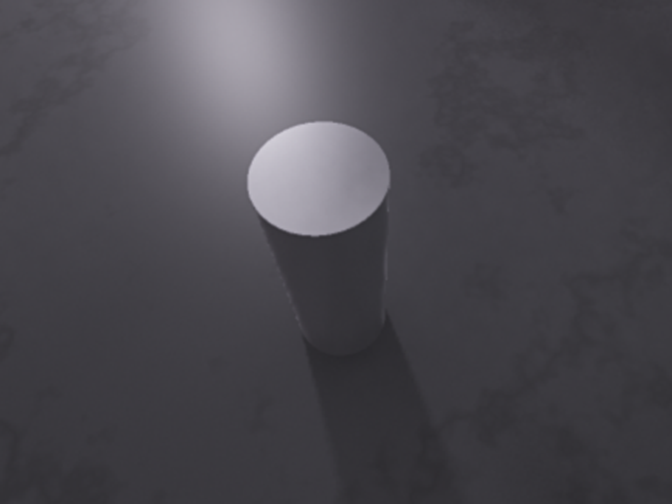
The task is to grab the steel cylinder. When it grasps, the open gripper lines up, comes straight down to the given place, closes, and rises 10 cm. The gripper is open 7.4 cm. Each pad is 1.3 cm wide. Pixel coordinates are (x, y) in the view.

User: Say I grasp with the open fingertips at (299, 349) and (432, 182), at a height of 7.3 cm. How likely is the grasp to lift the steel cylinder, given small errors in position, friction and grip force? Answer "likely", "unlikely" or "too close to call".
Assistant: too close to call
